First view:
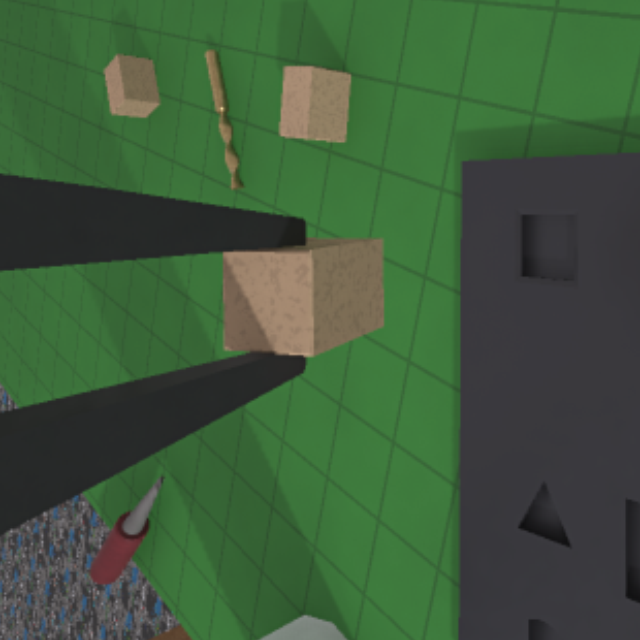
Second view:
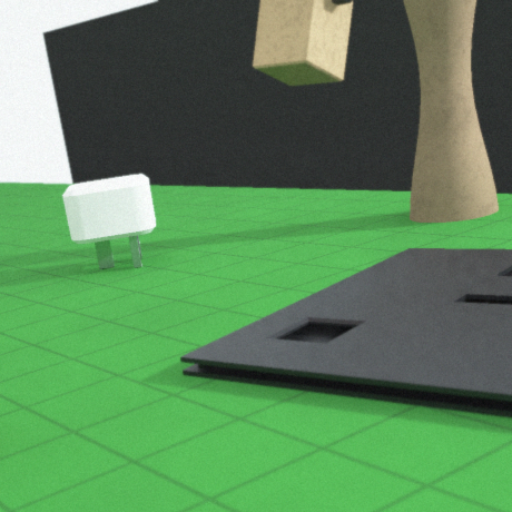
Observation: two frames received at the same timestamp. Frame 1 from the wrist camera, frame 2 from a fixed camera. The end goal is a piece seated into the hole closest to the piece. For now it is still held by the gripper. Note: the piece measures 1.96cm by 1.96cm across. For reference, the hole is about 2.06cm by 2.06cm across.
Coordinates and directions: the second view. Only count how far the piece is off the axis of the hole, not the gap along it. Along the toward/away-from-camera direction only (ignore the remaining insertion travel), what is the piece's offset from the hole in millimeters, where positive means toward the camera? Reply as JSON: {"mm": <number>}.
{"mm": 2.3}
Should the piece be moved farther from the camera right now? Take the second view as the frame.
Yes
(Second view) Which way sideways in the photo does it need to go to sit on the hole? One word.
left
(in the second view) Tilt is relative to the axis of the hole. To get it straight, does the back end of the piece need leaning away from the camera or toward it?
Toward the camera
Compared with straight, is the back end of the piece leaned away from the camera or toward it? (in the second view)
Away from the camera
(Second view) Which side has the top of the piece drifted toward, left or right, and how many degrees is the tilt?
Right, 13.6°
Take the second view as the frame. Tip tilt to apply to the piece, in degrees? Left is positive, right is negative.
-13.6°
